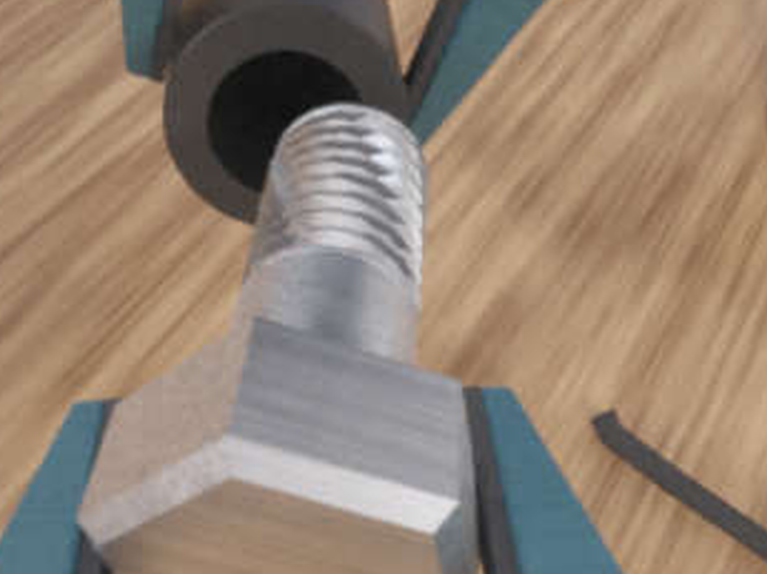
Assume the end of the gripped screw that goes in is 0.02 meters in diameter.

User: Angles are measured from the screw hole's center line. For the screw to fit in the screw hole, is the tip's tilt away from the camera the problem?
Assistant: No
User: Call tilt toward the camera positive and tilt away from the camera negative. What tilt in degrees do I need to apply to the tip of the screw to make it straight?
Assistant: -2°
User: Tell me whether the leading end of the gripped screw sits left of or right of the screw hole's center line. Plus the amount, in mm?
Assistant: right, 8 mm
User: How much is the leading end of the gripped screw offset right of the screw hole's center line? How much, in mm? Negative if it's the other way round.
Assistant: 8
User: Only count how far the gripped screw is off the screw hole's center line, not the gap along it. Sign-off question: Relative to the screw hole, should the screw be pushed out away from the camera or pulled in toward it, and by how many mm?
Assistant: In toward the camera, 3 mm
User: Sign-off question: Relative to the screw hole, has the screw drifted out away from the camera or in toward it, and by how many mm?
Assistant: Out away from the camera, 3 mm
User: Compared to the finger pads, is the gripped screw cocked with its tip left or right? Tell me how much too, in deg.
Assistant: right, 8 degrees
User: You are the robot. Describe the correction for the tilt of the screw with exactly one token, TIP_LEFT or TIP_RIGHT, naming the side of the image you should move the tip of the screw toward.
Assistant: TIP_LEFT
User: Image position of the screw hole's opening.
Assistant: [286, 128]
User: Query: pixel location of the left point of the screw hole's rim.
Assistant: [207, 133]
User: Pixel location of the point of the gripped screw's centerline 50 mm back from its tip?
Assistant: [301, 478]
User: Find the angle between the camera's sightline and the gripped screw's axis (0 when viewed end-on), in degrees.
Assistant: 33 degrees
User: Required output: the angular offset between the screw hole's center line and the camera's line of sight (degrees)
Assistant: 29 degrees
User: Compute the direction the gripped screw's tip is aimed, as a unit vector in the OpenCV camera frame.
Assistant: [0.10, -0.76, 0.65]
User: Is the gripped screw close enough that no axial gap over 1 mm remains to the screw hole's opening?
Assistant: no
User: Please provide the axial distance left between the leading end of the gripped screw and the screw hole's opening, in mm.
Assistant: 7 mm
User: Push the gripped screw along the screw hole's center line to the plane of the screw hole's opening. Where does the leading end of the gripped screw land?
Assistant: [347, 144]
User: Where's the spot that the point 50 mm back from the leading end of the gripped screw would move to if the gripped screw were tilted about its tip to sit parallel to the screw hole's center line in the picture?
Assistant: [381, 468]
